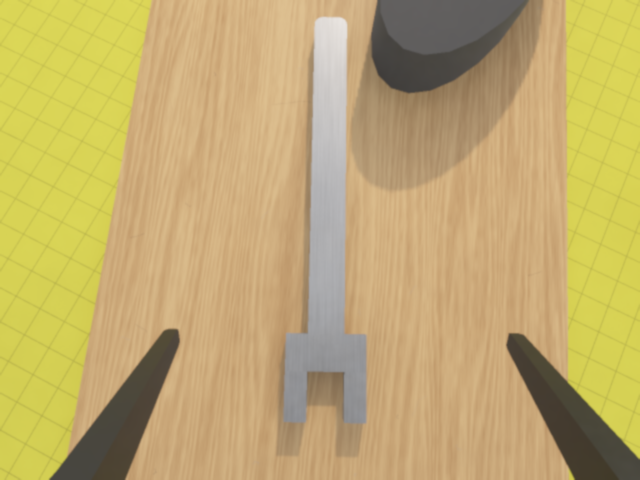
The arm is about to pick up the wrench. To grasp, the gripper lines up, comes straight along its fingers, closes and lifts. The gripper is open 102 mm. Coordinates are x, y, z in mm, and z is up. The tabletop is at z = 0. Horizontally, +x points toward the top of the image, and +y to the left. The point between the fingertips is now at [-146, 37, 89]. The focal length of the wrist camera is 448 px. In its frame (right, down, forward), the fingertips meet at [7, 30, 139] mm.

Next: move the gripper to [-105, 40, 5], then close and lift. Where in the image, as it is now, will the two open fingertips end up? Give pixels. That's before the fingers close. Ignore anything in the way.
[226, 247] and [426, 250]

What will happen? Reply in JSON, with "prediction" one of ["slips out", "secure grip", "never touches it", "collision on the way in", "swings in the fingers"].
{"prediction": "secure grip"}
